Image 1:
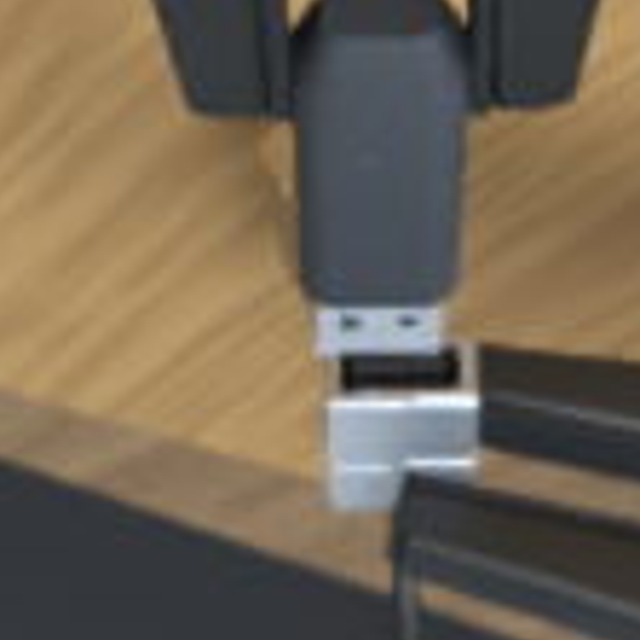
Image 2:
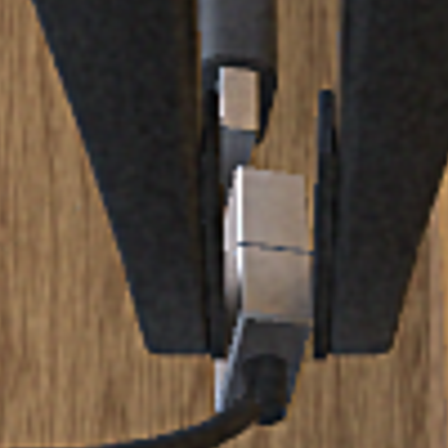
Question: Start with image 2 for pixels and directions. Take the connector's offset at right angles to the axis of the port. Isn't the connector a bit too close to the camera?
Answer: No
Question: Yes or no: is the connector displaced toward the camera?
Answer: No
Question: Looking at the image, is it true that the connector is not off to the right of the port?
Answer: Yes
